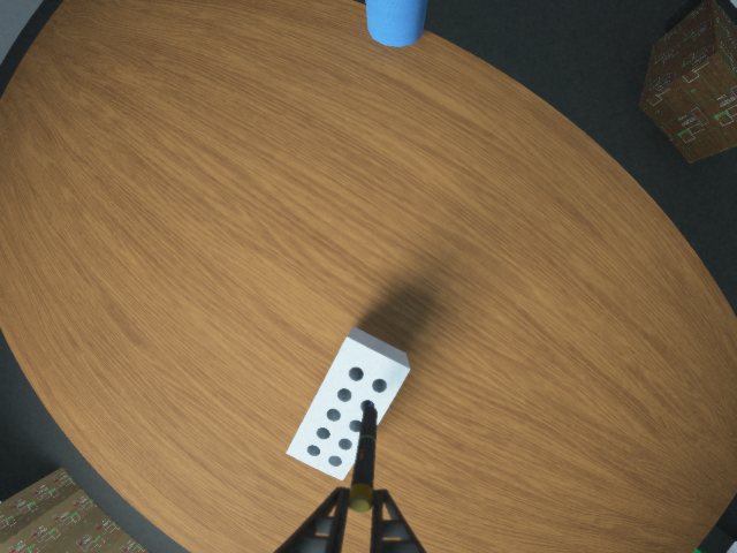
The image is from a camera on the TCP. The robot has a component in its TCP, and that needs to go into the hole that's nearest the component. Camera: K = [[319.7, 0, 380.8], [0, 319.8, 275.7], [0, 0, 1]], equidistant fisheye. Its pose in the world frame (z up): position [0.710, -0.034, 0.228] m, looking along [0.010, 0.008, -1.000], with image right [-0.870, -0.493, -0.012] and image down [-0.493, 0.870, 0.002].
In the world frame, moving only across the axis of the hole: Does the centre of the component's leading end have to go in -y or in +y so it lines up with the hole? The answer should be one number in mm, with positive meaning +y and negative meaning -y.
4.7
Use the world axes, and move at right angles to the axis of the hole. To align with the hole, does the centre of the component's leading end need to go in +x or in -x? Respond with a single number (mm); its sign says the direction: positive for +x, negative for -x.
0.3
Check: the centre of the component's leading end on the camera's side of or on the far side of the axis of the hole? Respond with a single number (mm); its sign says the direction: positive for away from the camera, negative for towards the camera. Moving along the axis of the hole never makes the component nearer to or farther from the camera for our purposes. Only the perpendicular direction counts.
-4.2
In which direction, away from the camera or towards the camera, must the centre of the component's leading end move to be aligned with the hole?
Away
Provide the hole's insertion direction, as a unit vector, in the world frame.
[0.00, 0.00, -1.00]
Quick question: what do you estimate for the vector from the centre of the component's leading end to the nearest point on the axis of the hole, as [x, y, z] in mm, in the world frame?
[0.3, 4.7, 0.0]
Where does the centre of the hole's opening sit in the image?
(367, 406)
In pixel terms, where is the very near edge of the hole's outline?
(368, 399)
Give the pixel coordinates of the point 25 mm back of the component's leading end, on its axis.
(369, 421)
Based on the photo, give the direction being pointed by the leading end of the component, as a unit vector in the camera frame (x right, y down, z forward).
[0.01, 0.00, 1.00]
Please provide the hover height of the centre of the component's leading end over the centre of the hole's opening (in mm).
4.1
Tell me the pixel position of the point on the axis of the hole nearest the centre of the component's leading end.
(367, 409)
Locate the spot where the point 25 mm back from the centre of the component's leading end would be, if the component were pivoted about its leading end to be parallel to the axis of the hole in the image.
(369, 421)
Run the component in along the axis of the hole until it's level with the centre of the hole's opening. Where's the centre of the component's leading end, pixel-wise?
(371, 400)
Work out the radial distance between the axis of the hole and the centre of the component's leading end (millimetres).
4.7
